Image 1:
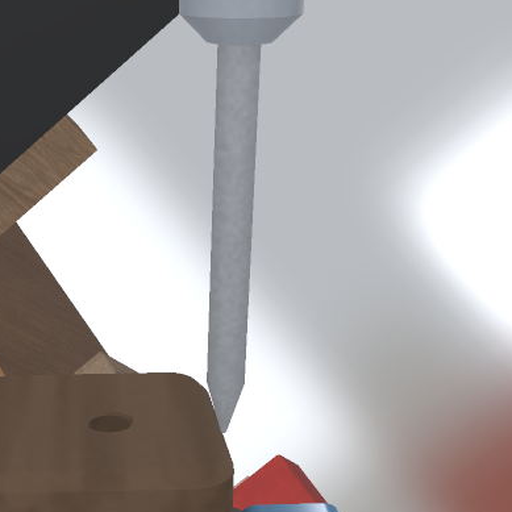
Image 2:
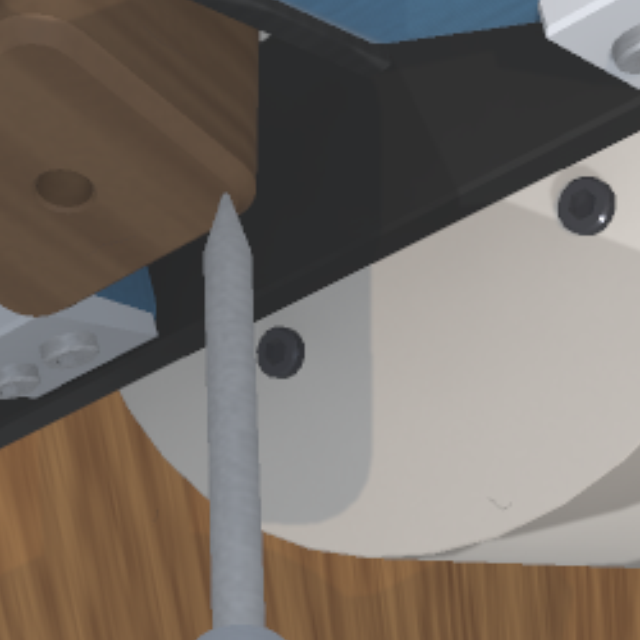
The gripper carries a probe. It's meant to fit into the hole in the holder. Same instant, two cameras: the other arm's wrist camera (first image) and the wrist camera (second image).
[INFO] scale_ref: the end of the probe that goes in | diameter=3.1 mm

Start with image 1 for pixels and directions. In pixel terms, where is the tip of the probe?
[223, 431]
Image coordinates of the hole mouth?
[109, 421]
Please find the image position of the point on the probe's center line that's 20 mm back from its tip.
[232, 203]
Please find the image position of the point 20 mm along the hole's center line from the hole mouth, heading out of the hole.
[107, 205]
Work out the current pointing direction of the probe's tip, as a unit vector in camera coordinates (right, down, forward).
[0.01, 0.94, 0.35]
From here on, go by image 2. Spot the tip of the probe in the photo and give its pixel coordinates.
[225, 195]
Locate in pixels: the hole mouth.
[64, 191]
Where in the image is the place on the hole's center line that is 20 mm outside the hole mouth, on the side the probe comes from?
[42, 440]
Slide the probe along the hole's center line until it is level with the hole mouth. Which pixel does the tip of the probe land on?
[226, 177]
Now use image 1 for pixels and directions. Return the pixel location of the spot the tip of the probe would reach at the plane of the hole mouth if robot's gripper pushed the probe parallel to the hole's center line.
[223, 448]
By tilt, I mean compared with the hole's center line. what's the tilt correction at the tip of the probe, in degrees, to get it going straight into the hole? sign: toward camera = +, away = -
+4°
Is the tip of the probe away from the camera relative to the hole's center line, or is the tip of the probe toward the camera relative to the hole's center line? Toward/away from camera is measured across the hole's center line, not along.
toward
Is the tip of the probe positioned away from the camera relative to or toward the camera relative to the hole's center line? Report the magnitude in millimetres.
5 mm toward
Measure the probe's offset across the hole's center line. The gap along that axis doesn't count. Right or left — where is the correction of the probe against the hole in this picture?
Left
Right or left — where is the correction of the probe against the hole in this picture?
Left
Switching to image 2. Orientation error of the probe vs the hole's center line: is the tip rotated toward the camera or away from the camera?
toward
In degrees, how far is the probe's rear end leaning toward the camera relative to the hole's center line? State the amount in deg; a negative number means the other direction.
-3
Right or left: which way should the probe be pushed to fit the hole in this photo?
It should be pushed to the left.
